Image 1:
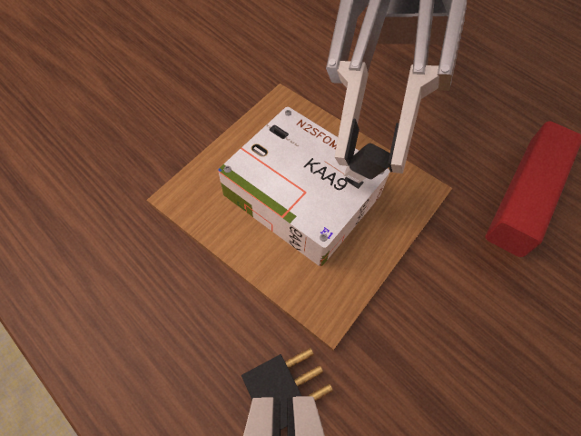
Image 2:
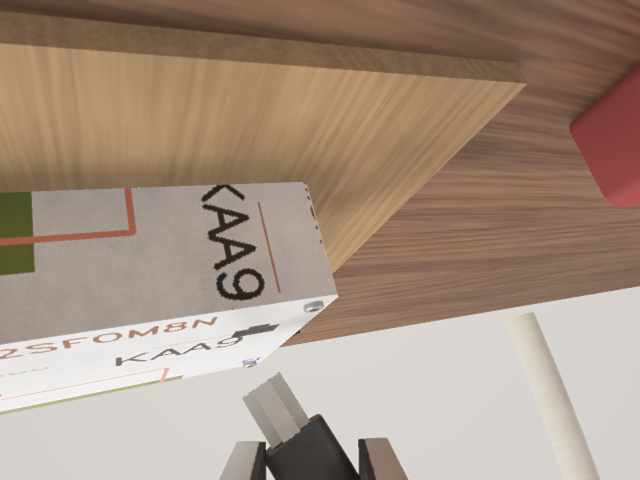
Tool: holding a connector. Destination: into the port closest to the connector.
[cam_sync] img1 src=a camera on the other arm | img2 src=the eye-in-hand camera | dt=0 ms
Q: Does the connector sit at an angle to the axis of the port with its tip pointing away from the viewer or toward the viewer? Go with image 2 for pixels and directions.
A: Toward

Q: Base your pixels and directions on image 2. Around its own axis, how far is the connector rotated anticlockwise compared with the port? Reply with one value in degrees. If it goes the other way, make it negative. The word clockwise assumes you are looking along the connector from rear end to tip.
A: 20

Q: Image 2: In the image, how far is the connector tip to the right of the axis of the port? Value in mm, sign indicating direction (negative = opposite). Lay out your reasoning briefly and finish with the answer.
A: Tip at [261, 384], port at [255, 331]
Gap along the axis ≈ 13.2 mm
Pushed straight in, it lands at [251, 336]
Its miss has a component of 4.9 px to the left
Scale that way ≈ 3.75 px/mm
Offset = 4.9 / 3.75 = 1.3 mm
Final answer: -1.3

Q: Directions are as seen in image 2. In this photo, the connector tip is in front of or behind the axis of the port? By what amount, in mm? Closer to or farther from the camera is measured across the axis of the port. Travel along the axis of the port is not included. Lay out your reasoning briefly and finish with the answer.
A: Image 2: tip at [261, 384], port at [255, 331]
Image 1: tip at [352, 175], port at [353, 180]
Let g be the gap along the axis, d the offset away from image 2's camera, and s the offset to the right in image 2
s ≈ -1.3 mm
In image 2 it looks 14.0 mm out along the axis: 0.98 g + 0.21 d = 14.0
In image 1 it looks 3.3 mm out along the axis: 0.57 g - 0.82 d - 0.08 s = 3.3
Solving: g = 13.2 mm, d = 5.3 mm
Final answer: Behind, 5.3 mm
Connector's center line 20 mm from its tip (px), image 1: [366, 164]
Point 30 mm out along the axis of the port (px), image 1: [361, 154]
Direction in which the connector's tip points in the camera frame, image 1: [-0.29, 0.24, 0.93]
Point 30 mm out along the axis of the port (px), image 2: [280, 450]
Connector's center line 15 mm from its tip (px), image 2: [291, 434]
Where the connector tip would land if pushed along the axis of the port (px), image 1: [349, 186]

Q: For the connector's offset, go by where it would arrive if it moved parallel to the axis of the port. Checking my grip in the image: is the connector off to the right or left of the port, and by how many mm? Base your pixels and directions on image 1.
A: Left, 1.9 mm

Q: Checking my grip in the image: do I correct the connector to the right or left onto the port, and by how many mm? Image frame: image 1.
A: Right, 1.9 mm
